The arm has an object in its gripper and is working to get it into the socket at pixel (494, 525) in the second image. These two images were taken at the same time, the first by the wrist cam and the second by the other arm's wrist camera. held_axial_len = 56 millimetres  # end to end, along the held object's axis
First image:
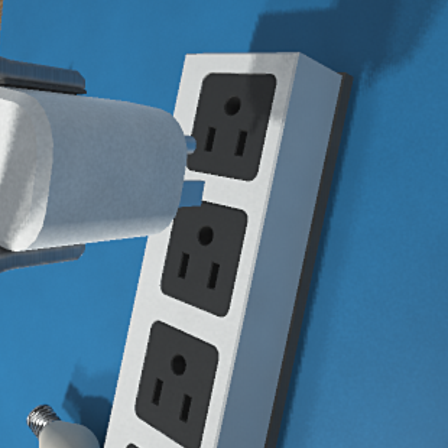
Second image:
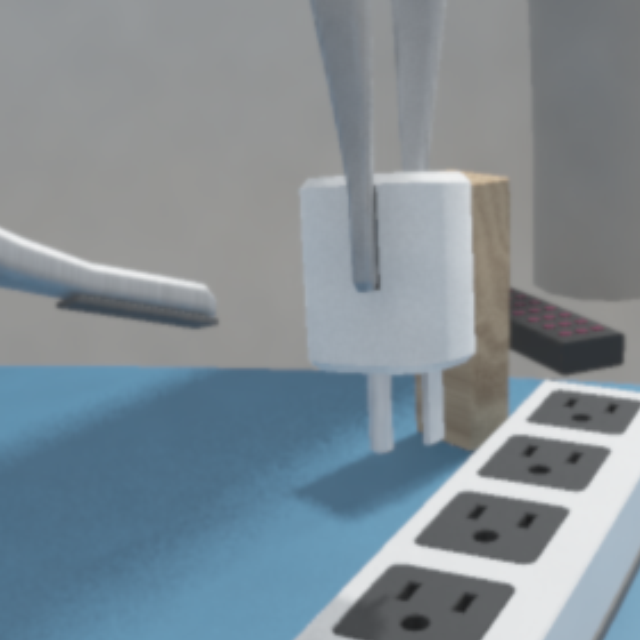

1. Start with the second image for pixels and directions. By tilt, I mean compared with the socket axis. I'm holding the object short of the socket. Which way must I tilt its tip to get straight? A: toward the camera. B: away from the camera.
B
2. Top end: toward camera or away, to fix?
toward
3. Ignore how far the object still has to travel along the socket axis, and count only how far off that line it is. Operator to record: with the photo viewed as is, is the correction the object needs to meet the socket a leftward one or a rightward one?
Rightward
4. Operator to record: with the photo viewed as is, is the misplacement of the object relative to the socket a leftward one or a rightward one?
Leftward
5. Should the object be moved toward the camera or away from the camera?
away from the camera
